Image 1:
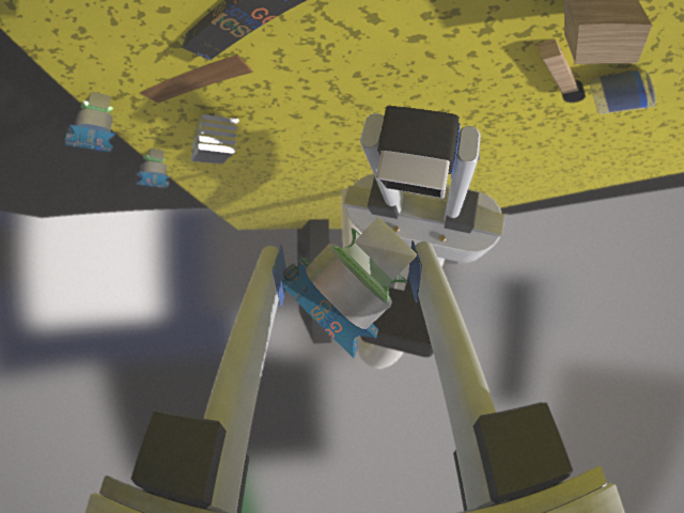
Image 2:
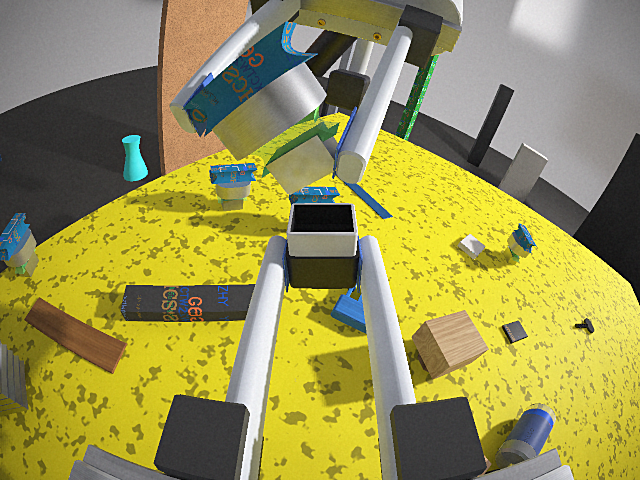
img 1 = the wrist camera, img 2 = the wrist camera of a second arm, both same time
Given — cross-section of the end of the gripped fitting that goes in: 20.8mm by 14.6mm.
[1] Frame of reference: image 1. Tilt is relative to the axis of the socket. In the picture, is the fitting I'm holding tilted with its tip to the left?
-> No
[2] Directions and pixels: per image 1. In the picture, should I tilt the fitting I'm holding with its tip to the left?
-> Yes
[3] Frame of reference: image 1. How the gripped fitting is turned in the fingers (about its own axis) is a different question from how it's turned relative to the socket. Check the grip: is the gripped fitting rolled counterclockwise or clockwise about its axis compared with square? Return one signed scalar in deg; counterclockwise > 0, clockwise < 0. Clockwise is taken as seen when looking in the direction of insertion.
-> 13
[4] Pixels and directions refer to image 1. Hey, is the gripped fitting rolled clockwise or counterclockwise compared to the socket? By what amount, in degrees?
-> clockwise, 6 degrees
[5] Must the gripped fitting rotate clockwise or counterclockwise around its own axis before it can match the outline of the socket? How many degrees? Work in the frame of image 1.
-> counterclockwise, 6 degrees
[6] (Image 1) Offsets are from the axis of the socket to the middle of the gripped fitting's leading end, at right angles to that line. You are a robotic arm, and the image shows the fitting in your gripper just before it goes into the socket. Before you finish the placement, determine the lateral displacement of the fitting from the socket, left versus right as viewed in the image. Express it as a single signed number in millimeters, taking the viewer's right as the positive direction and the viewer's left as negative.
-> -1.8 mm
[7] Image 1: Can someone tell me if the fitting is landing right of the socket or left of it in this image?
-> It's landing left of it.
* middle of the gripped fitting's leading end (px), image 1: (398, 236)
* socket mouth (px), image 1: (411, 188)
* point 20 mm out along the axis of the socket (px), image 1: (402, 237)
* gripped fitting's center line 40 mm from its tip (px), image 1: (329, 305)
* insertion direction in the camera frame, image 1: [0.19, -0.98, -0.07]
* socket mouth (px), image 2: (322, 217)
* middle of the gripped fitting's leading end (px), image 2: (316, 172)
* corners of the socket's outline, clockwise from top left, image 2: (294, 204), (351, 204), (354, 232), (290, 232)
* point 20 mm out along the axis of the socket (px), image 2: (321, 172)
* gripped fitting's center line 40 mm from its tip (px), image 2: (247, 79)
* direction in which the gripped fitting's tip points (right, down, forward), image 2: [0.54, 0.68, 0.49]
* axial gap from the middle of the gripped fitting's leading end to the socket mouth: 19.8 mm
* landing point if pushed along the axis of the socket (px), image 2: (317, 217)
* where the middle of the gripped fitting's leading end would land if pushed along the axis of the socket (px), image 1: (407, 188)
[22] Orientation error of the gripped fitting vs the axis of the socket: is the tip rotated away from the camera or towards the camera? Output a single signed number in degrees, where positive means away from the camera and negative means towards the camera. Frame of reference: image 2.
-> -7
